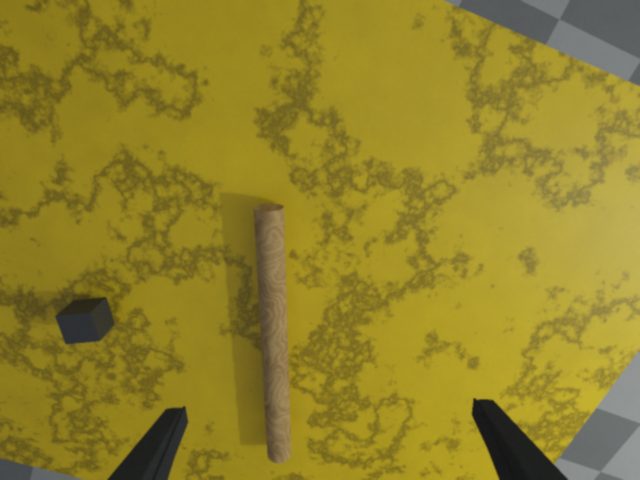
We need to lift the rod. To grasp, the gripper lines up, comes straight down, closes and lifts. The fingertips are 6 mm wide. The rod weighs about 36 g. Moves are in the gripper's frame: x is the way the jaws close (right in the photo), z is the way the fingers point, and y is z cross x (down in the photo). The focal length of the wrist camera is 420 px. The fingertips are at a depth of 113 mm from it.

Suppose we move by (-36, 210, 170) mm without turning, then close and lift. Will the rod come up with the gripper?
No.
